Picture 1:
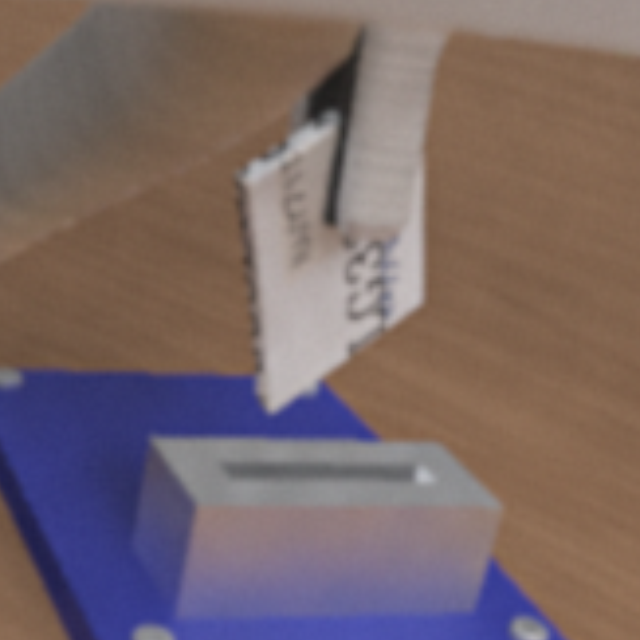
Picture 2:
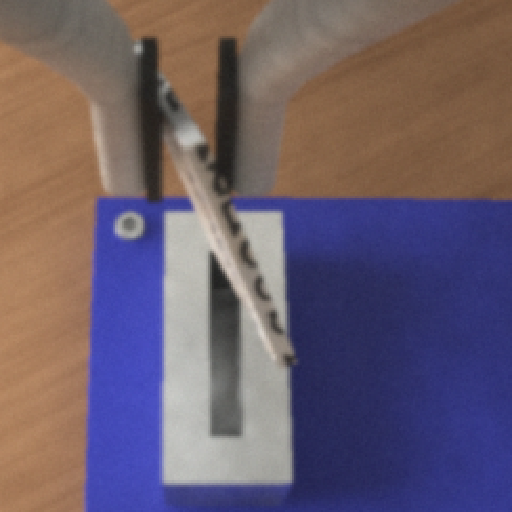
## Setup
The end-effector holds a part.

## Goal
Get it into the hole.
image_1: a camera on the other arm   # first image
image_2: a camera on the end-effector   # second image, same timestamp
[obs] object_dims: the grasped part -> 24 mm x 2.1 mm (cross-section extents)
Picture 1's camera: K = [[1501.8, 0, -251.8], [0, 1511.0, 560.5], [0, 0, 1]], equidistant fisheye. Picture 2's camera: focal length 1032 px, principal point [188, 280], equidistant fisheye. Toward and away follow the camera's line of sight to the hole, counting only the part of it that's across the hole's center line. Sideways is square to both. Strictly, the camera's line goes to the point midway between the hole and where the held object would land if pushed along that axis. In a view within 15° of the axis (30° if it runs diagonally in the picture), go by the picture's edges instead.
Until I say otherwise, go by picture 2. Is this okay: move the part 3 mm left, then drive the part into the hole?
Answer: Not yet. Swing the part's top 22° right and 20° towards the camera, pivoting on its lower end. Roll it 22° clockwise, as seen from its top. Then make that move, and push it straight in.
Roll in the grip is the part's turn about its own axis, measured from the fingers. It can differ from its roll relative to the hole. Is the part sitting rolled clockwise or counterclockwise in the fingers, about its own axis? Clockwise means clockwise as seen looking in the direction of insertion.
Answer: counterclockwise
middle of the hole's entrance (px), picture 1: [329, 471]
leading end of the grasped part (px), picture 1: [343, 352]
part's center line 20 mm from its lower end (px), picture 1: [336, 214]
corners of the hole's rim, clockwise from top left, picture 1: [217, 461], [419, 464], [435, 481], [230, 479]
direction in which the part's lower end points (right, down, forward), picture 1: [0.31, 0.59, 0.74]
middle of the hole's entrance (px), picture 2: [225, 340]
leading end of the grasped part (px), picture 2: [252, 303]
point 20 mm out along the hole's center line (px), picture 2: [231, 278]
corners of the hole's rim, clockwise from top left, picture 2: [208, 250], [240, 250], [243, 437], [209, 437]
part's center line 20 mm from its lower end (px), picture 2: [198, 176]
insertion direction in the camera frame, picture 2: [0.00, 0.41, 0.91]
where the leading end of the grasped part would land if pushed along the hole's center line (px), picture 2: [247, 342]
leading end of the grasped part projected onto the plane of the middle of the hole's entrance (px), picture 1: [320, 460]
